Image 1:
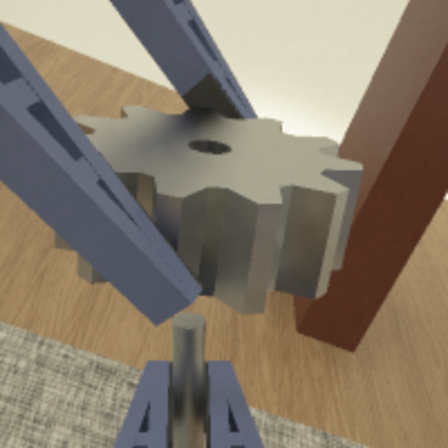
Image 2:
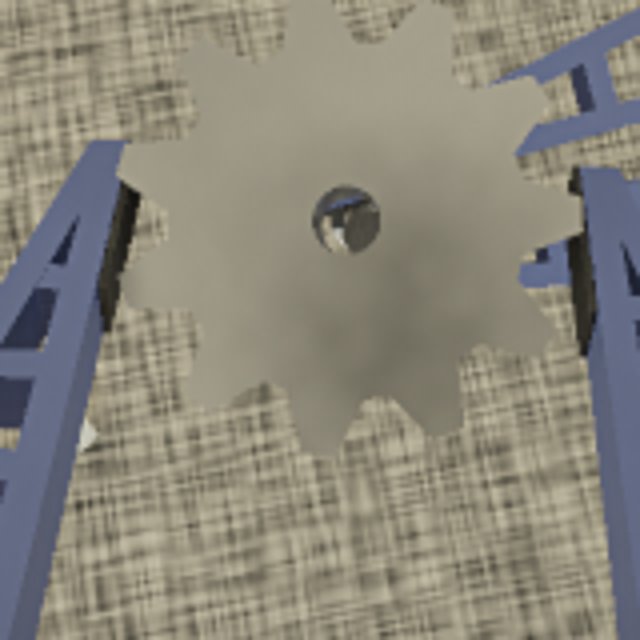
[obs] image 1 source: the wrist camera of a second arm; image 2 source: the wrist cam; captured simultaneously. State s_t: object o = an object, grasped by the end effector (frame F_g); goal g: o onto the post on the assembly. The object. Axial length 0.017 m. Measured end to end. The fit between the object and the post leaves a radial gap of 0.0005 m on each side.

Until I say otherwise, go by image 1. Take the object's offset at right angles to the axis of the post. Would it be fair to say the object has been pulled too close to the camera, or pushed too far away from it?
pushed
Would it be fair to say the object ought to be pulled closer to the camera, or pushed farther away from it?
pulled
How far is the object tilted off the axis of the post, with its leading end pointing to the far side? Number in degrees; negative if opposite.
-1
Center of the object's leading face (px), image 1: (198, 246)
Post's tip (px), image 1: (188, 320)
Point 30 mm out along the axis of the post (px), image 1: (188, 154)
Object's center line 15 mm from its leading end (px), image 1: (208, 159)
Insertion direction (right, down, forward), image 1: [0.00, 0.81, 0.58]
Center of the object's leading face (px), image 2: (352, 228)
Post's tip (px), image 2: (366, 233)
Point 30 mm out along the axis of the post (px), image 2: (368, 247)
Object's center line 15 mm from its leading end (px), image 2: (347, 221)
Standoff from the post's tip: 14 mm
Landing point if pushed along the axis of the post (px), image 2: (352, 223)
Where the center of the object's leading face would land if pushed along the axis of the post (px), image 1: (198, 316)
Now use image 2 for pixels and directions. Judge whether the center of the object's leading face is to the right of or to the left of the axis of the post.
Left
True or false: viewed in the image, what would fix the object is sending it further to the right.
True
